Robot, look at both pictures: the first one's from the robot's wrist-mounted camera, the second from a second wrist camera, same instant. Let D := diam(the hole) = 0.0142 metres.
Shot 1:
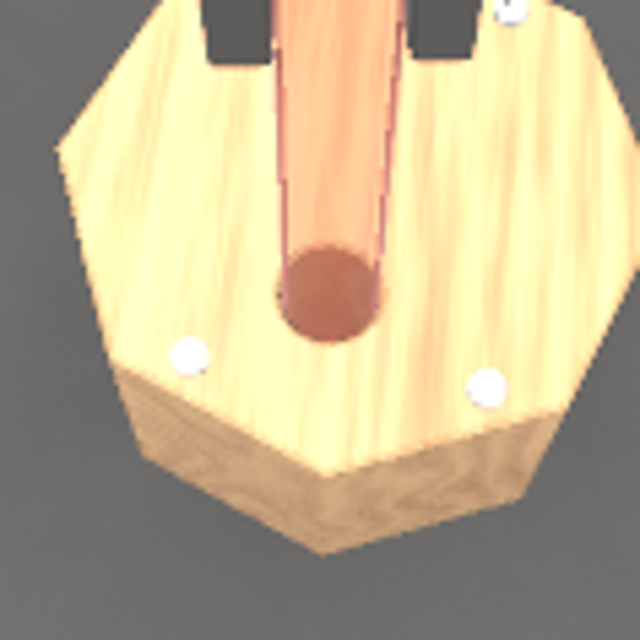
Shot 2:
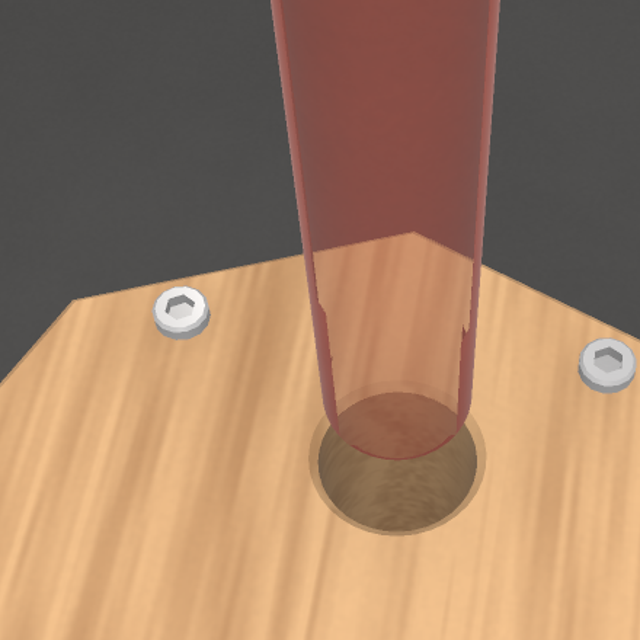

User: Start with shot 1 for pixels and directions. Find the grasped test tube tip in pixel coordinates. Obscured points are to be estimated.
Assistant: (330, 299)

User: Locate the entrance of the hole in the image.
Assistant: (329, 292)

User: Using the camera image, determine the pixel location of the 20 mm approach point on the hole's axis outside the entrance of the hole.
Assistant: (332, 231)

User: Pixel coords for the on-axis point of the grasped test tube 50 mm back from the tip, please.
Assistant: (336, 88)

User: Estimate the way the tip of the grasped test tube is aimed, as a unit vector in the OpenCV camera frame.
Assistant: [0.00, 0.48, 0.87]

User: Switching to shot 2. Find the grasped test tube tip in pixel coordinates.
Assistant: (397, 397)

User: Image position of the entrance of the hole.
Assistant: (397, 455)

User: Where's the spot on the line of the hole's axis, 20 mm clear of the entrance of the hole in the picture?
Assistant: (393, 329)

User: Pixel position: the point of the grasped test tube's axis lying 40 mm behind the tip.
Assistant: (388, 99)

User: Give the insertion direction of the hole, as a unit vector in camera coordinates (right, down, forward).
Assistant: [0.00, 0.49, 0.87]

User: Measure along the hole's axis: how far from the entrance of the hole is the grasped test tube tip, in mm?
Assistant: 5 mm

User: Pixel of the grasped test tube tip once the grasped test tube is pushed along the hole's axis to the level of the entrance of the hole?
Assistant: (398, 425)

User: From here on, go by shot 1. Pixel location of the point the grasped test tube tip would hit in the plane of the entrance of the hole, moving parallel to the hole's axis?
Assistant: (330, 313)

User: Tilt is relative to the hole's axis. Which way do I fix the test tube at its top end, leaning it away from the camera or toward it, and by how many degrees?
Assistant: Toward the camera, 4°

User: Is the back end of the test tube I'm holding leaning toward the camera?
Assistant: No.

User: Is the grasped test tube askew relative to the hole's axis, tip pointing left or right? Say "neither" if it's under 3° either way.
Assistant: neither

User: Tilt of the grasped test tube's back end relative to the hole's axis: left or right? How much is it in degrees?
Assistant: 0°

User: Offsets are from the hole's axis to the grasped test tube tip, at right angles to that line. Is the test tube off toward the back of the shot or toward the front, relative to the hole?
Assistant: Toward the front

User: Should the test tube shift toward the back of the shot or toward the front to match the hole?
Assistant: Toward the back
